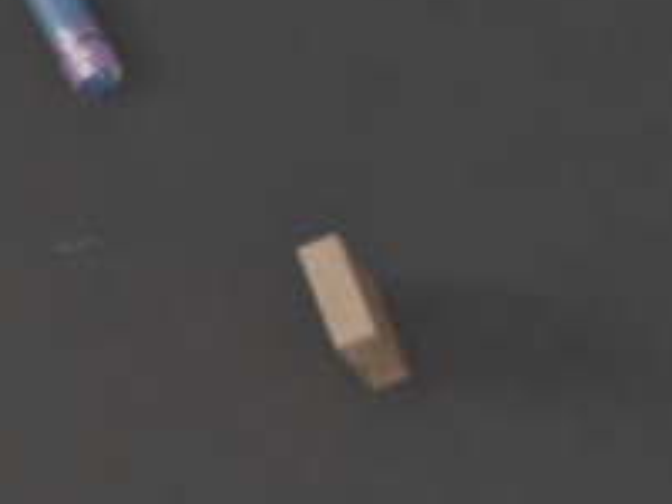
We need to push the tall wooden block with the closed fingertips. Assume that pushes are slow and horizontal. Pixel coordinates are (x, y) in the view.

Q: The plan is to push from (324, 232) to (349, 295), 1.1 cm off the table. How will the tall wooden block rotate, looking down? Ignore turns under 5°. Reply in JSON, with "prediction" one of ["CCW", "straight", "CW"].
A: {"prediction": "straight"}
